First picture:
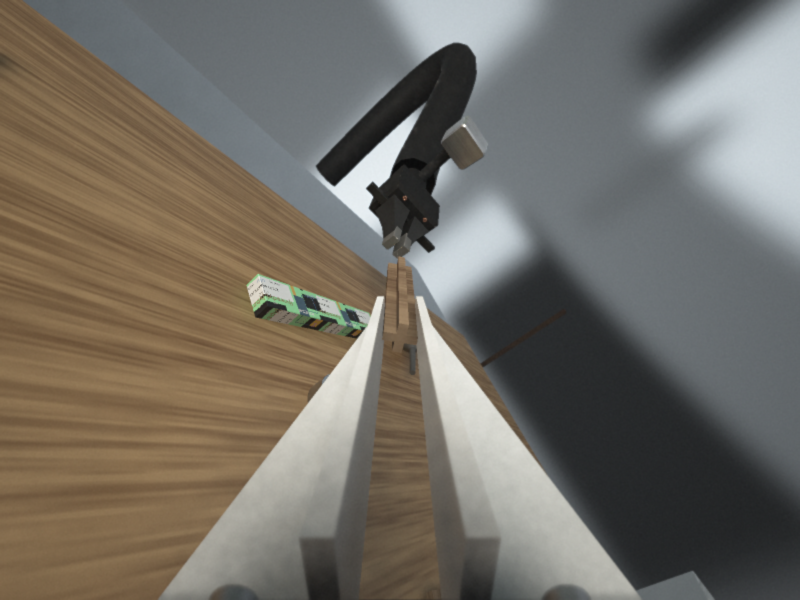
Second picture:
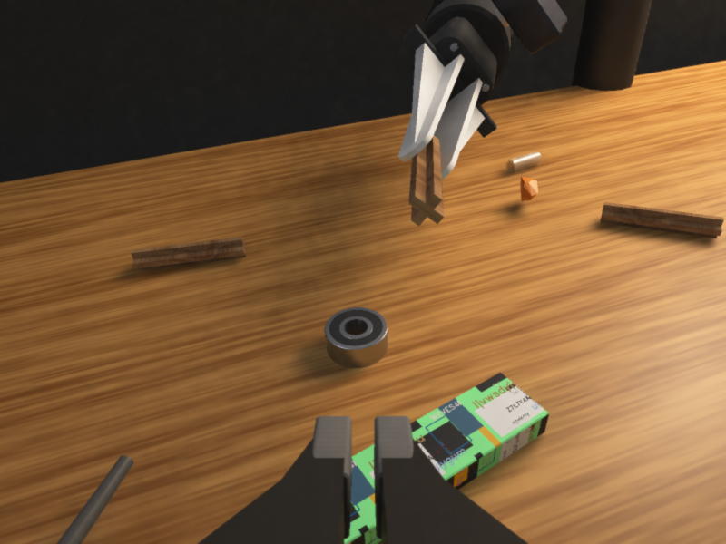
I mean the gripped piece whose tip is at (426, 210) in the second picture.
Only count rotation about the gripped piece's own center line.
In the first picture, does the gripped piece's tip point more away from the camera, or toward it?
Away
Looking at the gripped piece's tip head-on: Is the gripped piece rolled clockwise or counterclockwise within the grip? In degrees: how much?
Counterclockwise, 12 degrees
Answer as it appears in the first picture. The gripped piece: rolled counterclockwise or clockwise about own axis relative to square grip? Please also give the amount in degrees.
Clockwise, 12 degrees
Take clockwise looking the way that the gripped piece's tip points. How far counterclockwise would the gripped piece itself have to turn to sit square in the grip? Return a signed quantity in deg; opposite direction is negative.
12
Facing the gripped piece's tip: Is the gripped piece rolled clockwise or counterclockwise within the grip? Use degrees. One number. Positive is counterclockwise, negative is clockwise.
12
